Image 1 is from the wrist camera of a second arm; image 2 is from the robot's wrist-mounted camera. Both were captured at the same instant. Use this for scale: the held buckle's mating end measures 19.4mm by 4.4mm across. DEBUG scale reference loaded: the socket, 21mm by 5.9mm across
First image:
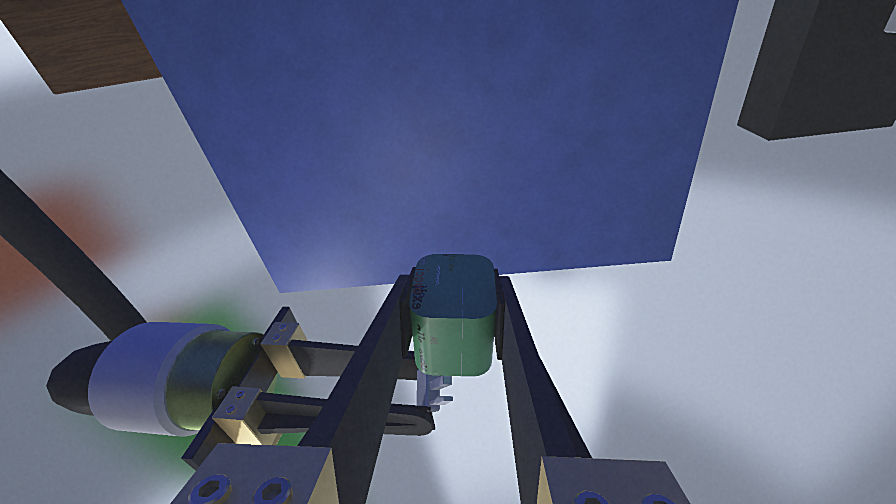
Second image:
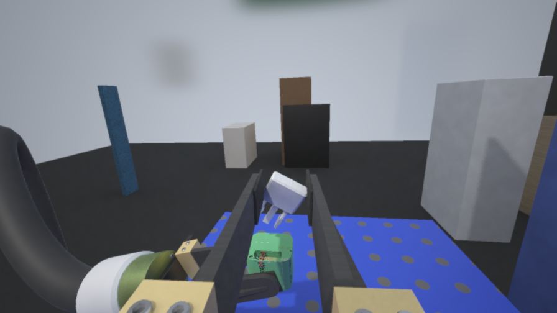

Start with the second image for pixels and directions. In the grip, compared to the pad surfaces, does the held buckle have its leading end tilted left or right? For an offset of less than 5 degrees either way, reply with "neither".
left
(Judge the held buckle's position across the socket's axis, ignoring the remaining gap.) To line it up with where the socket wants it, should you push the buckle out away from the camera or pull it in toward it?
Pull in
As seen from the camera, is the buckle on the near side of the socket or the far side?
far
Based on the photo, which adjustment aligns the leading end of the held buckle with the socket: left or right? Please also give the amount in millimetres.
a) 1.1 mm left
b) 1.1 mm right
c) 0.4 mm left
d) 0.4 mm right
a
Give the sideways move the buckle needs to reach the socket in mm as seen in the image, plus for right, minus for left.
-1.1 mm
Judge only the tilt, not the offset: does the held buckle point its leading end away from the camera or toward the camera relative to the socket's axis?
away
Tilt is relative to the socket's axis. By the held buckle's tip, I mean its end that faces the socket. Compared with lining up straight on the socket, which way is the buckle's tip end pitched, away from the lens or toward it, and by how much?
Away from the lens, 27°
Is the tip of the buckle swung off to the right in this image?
No.
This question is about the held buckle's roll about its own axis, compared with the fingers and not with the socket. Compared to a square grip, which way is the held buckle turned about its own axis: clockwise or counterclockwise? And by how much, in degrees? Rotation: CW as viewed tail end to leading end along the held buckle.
clockwise, 17 degrees
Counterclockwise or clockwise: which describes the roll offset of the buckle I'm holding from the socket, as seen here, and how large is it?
Clockwise, 8°.
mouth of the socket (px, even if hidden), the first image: [434, 339]
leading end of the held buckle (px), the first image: [447, 379]
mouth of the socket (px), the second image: [267, 253]
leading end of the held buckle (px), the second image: [266, 220]
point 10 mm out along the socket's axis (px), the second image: [266, 243]
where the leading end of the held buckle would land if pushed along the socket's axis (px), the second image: [268, 248]
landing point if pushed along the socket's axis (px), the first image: [446, 339]
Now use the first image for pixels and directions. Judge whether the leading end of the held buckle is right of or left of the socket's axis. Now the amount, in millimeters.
right, 5.0 mm
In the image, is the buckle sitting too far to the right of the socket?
Yes
